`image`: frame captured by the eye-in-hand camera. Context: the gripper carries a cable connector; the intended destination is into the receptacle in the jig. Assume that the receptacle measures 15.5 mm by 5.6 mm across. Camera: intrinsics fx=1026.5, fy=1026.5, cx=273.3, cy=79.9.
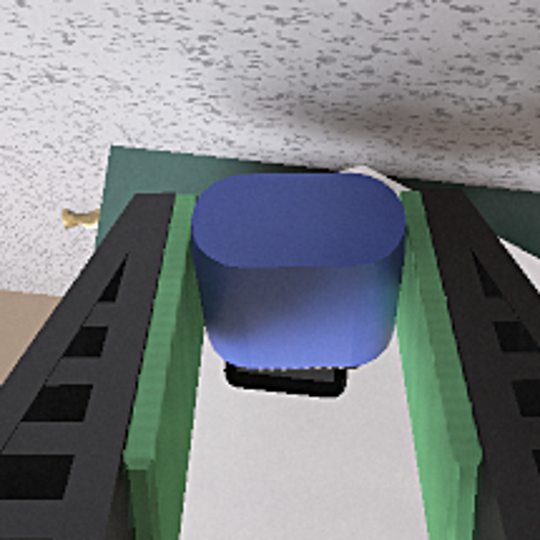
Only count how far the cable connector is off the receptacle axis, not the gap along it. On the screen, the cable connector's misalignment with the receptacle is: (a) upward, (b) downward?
(a) upward

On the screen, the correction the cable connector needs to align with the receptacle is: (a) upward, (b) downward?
(b) downward

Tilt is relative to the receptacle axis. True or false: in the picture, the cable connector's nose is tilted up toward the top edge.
False

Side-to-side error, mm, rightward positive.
1.5 mm

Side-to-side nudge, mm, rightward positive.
-1.5 mm

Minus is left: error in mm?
1.5 mm

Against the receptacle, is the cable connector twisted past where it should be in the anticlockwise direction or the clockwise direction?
anticlockwise

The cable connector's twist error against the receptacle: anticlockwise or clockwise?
The twist error is anticlockwise.

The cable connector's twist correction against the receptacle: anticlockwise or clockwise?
The twist correction is clockwise.

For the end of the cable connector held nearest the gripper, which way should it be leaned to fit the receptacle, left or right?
right

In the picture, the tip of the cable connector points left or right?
right

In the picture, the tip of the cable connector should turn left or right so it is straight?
left
